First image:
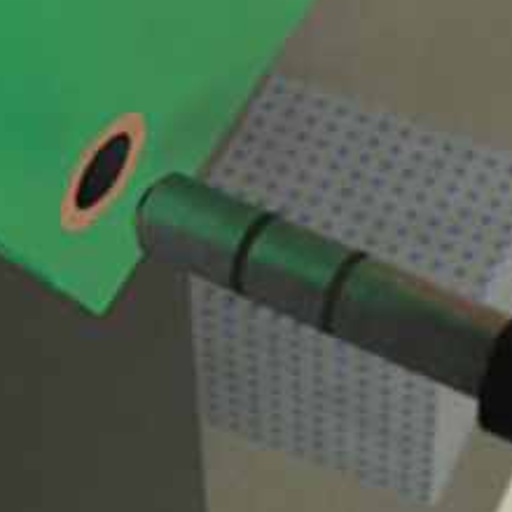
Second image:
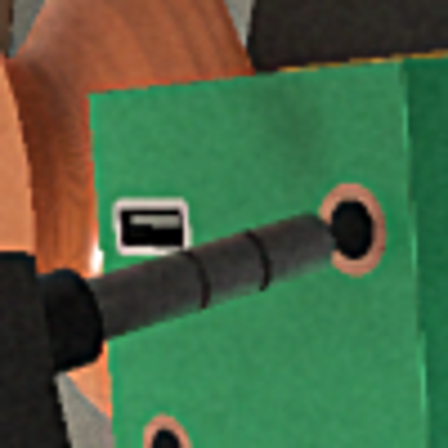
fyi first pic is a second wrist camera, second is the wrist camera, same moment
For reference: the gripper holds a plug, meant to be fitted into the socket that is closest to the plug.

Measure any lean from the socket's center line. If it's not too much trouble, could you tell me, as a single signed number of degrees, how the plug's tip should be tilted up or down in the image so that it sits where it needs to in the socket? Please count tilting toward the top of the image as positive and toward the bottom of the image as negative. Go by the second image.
-8°
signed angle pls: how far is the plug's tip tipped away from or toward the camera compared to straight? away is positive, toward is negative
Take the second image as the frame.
-7°
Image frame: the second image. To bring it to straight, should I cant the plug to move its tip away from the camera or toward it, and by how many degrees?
Tip away from the camera, 7°
